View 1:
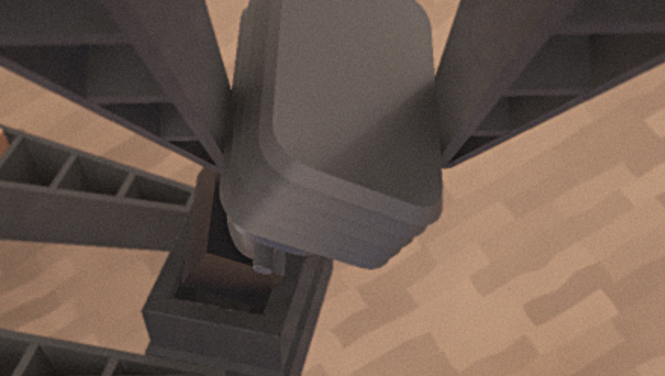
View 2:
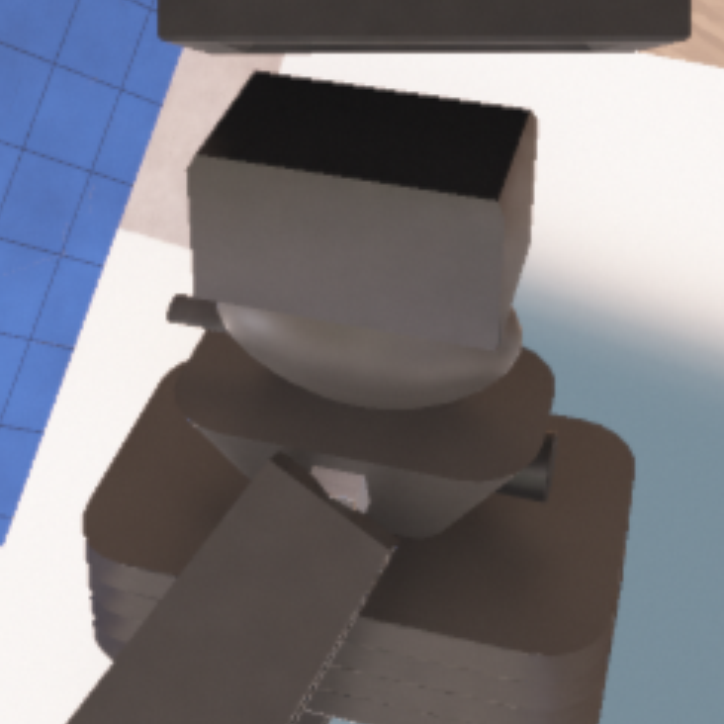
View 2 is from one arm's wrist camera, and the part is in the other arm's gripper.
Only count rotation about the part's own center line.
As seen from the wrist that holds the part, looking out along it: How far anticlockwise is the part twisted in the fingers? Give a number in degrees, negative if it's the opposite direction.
-2
